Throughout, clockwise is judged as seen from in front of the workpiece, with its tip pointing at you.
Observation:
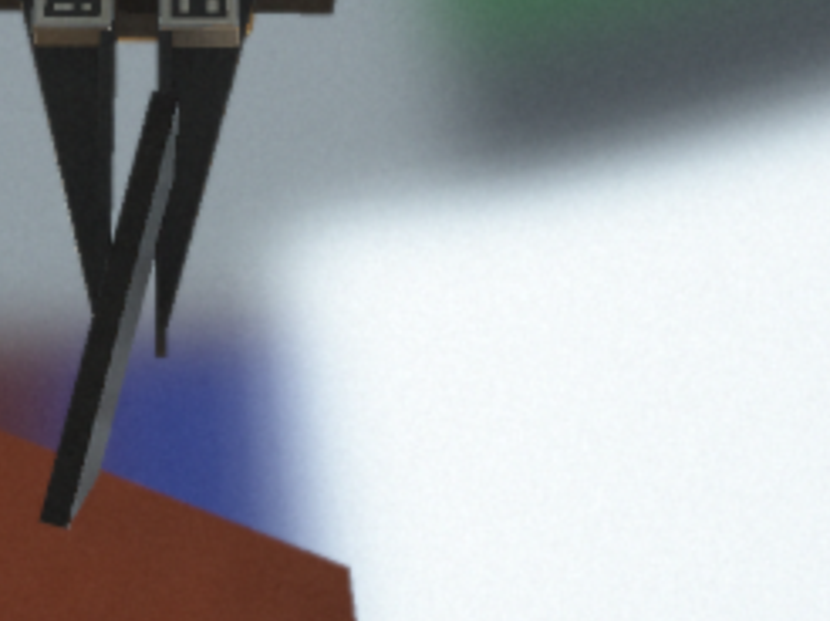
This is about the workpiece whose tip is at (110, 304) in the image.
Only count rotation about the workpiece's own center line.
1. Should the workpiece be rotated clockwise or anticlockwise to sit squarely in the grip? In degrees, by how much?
Anticlockwise, 14°
